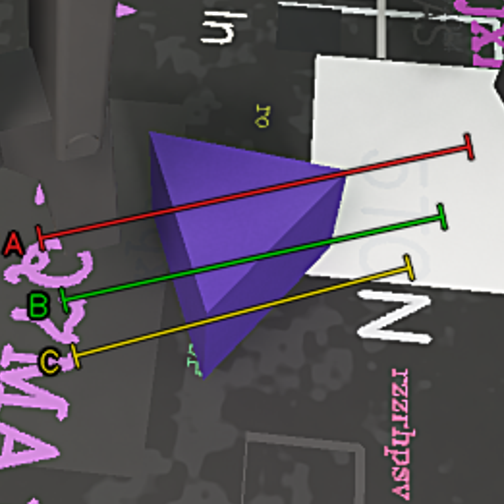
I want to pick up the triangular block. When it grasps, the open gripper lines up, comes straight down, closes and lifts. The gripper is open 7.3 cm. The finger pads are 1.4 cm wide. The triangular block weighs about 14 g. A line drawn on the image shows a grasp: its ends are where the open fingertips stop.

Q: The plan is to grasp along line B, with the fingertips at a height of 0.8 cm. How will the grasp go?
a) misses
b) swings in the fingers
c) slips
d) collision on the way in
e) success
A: e
